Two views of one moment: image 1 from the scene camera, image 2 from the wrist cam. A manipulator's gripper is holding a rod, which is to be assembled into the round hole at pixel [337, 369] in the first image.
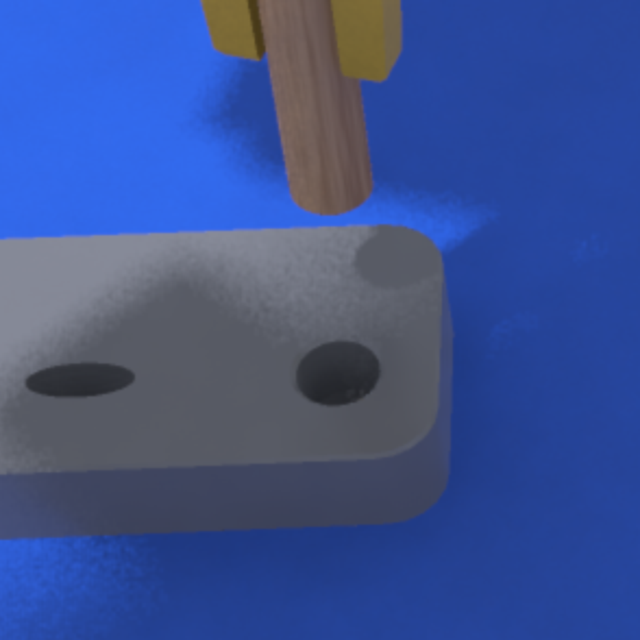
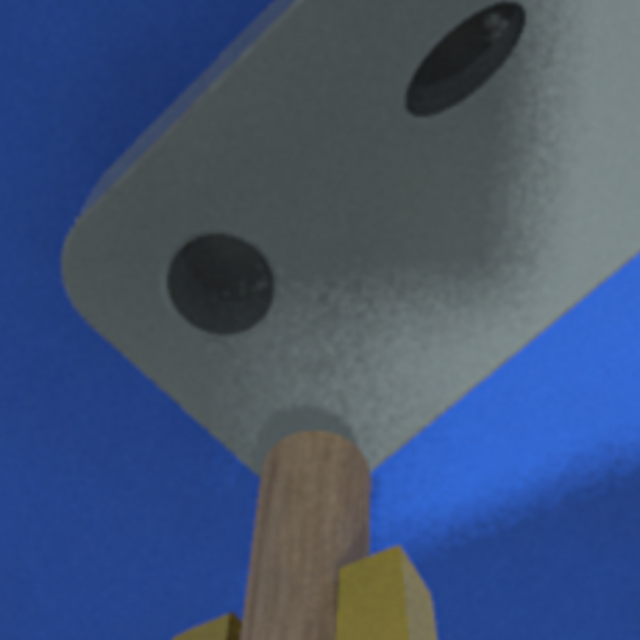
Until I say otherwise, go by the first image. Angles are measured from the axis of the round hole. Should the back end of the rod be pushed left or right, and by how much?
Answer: Left, 2°
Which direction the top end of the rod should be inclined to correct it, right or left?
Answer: It should be inclined to the left.
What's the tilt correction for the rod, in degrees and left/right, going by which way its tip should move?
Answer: 2° right
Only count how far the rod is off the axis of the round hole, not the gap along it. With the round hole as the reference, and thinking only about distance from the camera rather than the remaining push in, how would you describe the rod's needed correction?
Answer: Closer to the camera
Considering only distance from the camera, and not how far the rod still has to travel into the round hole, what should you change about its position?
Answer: Move it closer to the camera
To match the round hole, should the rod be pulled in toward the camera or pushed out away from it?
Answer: Pulled in
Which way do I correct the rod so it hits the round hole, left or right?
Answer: left
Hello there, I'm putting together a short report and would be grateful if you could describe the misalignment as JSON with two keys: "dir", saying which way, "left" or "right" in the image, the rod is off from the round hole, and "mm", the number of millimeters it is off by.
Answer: {"dir": "right", "mm": 4.0}
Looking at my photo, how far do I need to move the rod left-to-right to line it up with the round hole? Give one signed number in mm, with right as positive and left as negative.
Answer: -4.0 mm
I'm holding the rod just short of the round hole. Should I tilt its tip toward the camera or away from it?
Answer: Away from the camera.
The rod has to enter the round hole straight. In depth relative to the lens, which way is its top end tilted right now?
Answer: Away from the lens
